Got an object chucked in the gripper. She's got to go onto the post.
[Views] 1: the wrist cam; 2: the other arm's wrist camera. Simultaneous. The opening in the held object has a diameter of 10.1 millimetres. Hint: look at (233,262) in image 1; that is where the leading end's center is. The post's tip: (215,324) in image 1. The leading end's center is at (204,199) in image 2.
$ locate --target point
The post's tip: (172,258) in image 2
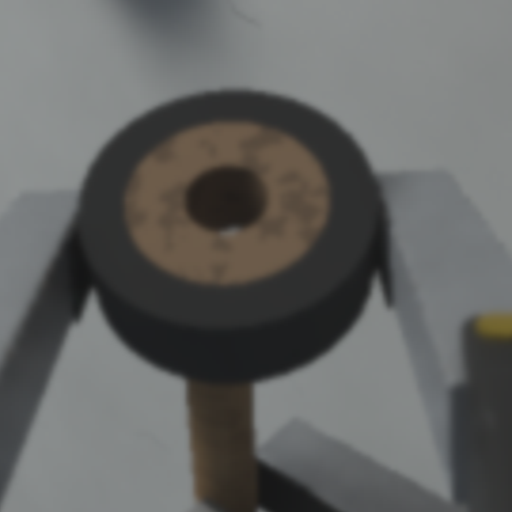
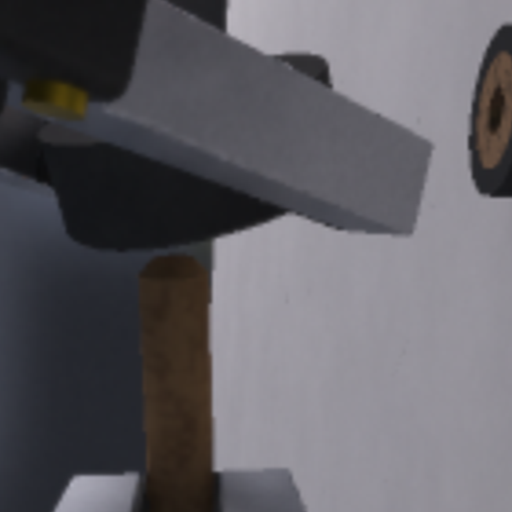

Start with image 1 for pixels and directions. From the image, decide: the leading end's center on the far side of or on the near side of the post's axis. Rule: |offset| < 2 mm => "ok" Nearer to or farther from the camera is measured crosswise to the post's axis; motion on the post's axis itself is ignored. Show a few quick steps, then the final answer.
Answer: Image 1: leading end at (233,262), post at (215,324)
Image 2: leading end at (204,199), post at (172,258)
Let g be the gap along the axis, d the offset away from image 1's camera, and s the offset to the right in image 1
s ≈ 2.6 mm
In image 1 it looks 7.5 mm out along the axis: 0.72 g + 0.69 d - 0.01 s = 7.5
In image 2 it looks 7.1 mm out along the axis: 0.98 g + 0.12 d - 0.13 s = 7.1
Solving: g = 7.2 mm, d = 3.4 mm
Answer: Far side
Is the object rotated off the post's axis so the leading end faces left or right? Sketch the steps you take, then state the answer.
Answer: Leading end at (233,262)
10 mm back along its center line: (227,213)
If it were straight, that would be at (230,199)
The difference has a component of 3.4 px left
At about 8.36 px/mm, that's 3.4 / 8.36 = 0.4 mm
Its back end leans asin(0.4 / 10) = 2° that way, so its leading end points right
Answer: Right
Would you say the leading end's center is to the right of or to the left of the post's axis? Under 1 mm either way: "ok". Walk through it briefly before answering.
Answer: Leading end at (233,262), post at (215,324)
Gap along the axis ≈ 7.1 mm
Pushed straight on, it lands at (235,304)
Its miss has a component of 20.6 px right
Scale that way ≈ 7.85 px/mm
Offset = 20.6 / 7.85 = 2.6 mm
Answer: Right
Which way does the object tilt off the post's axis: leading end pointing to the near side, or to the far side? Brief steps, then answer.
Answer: If it were straight, the object would be seen about 49° from end-on
It's seen about 35° from end-on
Its back end leans 49 - 35 = 14° to the near side, so its leading end points to the far side
Answer: Far side
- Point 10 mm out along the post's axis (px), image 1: (212,263)
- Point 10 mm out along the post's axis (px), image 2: (169,178)
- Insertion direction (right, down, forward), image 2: [0.04, 0.95, 0.30]
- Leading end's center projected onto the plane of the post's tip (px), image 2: (206,256)
